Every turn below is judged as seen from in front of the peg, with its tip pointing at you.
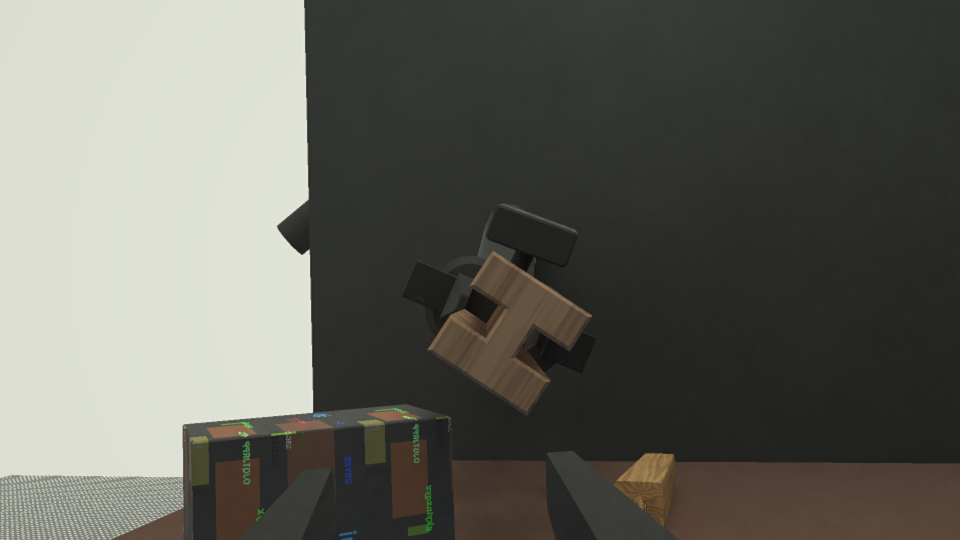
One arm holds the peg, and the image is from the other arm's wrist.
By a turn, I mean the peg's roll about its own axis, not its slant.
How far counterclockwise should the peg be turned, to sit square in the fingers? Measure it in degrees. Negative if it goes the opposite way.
10
